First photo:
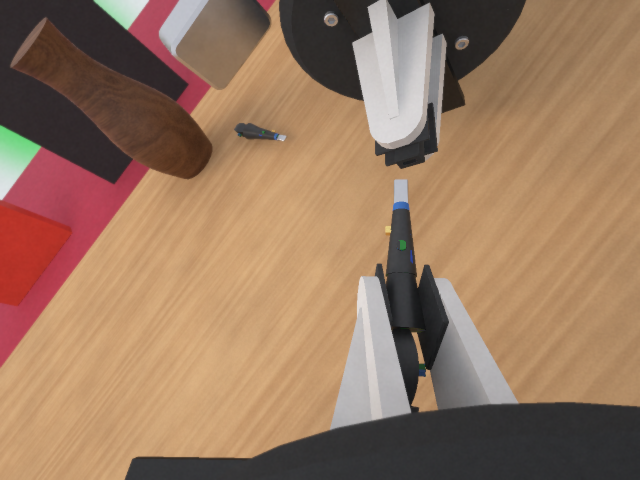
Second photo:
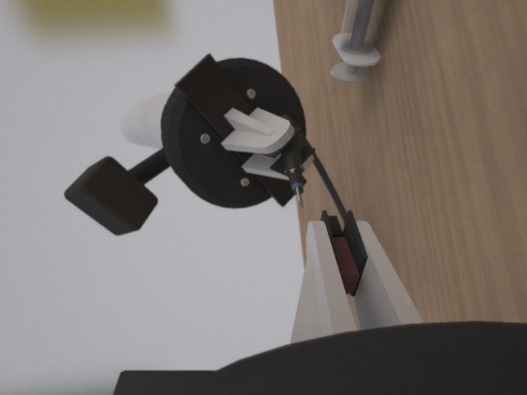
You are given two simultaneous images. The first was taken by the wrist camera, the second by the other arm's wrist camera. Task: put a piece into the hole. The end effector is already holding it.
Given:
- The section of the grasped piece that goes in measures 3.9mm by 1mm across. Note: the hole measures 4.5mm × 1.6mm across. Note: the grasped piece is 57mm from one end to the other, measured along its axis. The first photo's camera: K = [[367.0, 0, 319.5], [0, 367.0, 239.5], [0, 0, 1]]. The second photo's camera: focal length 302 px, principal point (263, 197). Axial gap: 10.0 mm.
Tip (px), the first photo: (400, 180)
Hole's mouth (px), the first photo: (409, 162)
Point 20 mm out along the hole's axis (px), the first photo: (411, 222)
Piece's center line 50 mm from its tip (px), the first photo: (401, 371)
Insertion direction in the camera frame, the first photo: [0.06, -0.92, 0.39]
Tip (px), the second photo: (301, 204)
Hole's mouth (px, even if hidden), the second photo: (327, 224)
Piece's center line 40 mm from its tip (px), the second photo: (289, 144)
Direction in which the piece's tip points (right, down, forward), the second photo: [0.04, 0.65, -0.76]
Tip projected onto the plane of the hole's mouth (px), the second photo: (306, 224)
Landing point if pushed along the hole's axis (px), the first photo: (400, 150)

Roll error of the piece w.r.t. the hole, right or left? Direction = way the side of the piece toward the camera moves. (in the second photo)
Left

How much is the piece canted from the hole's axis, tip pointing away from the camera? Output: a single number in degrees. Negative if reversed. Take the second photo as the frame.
+1

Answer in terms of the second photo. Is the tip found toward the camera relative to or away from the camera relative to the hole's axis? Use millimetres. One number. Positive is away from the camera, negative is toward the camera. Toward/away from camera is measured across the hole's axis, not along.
-2

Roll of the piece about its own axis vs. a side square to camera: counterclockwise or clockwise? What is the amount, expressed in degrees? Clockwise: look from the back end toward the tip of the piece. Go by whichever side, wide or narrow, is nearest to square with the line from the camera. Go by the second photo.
Unclear from this view: probably between 21° clockwise and 7° counterclockwise. A closer look or another angle would help.

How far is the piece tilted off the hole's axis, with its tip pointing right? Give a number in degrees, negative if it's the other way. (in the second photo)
-3

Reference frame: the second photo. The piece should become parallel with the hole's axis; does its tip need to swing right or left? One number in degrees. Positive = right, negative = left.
+3

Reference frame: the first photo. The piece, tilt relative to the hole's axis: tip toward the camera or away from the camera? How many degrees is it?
Toward, 3°

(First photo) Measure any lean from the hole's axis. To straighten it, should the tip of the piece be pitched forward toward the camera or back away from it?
The tip should be pitched back away from the camera.
